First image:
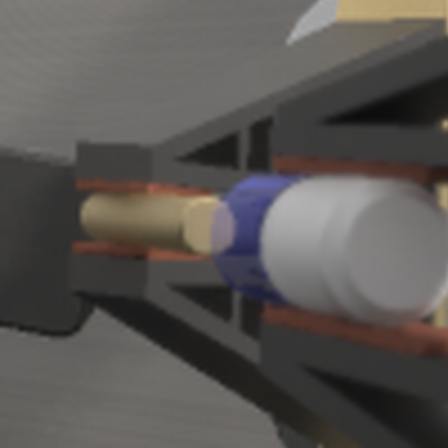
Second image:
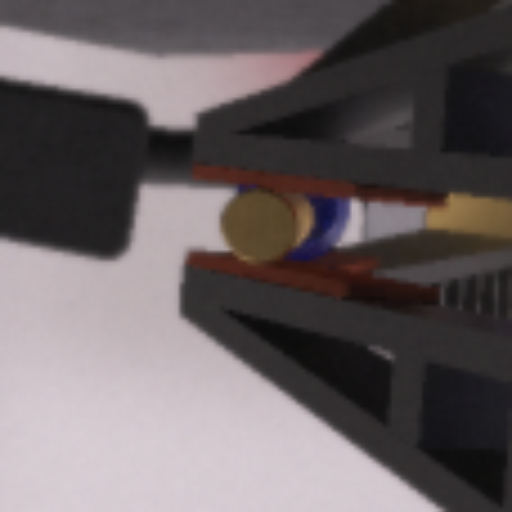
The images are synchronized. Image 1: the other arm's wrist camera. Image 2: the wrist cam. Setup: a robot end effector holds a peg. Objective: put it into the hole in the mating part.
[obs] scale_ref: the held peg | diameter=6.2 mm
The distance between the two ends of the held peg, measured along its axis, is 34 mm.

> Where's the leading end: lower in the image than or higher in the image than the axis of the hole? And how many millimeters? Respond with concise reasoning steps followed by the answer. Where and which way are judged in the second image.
Leading end at (280, 215), hole at (291, 207)
Gap along the axis ≈ 13.9 mm
Pushed straight in, it lands at (287, 211)
Its miss has a component of 4.1 px down in the image
Scale that way ≈ 9.15 px/mm
Offset = 4.1 / 9.15 = 0.4 mm
Answer: lower, 0.4 mm

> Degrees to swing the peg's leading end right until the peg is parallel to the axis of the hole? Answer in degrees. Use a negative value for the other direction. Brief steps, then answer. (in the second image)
Leading end at (280, 215)
30 mm back along its center line: (261, 224)
If it were straight, that would be at (261, 225)
The difference has a component of 0.1 px right
At about 12.55 px/mm, that's 0.1 / 12.55 = 0.0 mm
Its back end leans asin(0.0 / 30) = 0° that way
Answer: 0
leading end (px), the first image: (208, 227)
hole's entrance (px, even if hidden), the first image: (269, 238)
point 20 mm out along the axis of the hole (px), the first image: (189, 229)
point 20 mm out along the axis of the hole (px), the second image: (281, 212)
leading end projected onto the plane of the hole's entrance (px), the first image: (265, 233)
